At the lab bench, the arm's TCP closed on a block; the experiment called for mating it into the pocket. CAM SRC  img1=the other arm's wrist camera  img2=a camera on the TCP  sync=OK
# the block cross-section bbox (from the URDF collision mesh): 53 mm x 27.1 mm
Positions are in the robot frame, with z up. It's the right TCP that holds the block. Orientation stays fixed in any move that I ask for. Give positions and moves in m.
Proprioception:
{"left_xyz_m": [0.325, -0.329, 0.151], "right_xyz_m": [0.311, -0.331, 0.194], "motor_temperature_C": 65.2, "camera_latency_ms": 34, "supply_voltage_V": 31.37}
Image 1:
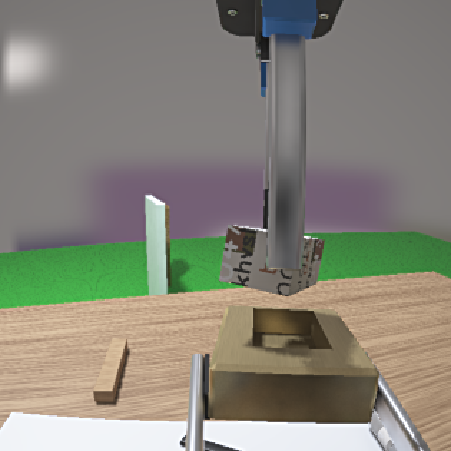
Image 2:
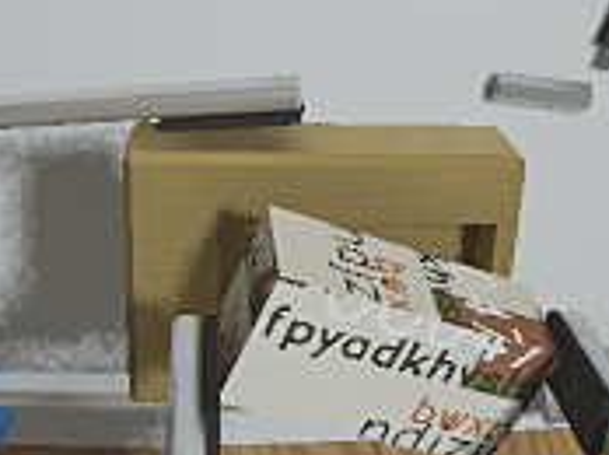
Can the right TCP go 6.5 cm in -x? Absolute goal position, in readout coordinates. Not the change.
[0.246, -0.331, 0.194]
